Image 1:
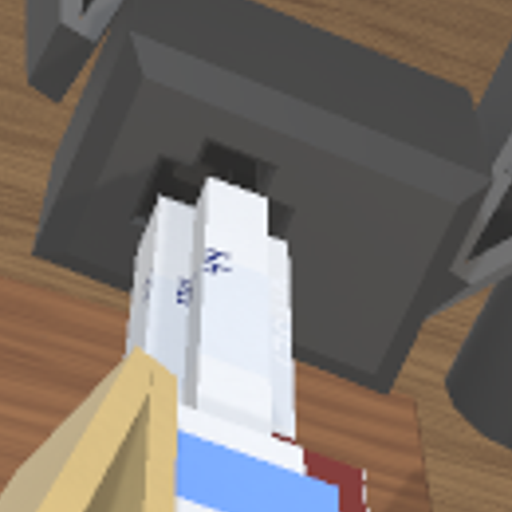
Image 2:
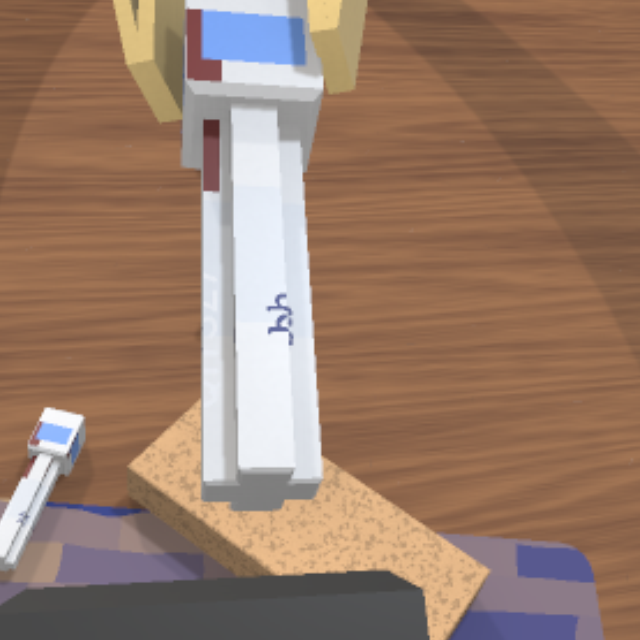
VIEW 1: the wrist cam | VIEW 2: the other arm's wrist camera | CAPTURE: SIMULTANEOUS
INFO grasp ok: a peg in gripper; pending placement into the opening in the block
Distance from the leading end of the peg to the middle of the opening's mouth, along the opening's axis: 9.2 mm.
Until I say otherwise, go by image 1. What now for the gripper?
Move the peg 1.4 mm farther from the camera. Then push it straight in.

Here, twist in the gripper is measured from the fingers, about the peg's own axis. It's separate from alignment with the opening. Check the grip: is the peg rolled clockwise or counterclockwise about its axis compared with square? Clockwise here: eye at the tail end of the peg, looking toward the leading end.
counterclockwise

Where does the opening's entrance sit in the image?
(212, 215)

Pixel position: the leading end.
(212, 244)

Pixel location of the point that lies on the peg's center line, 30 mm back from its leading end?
(204, 435)

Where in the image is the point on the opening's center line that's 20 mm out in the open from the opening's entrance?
(207, 324)

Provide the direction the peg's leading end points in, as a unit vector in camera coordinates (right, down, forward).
[0.01, -0.28, 0.96]

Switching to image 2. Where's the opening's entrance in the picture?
(258, 603)

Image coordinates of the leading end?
(261, 492)

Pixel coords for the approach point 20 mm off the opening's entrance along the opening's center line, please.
(252, 388)

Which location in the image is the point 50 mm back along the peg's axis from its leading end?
(247, 72)

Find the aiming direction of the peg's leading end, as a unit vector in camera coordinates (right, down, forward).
[0.10, 0.85, -0.52]

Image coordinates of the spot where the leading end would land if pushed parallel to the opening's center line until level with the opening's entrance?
(265, 599)

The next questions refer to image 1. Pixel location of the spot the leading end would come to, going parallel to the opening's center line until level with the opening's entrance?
(214, 198)
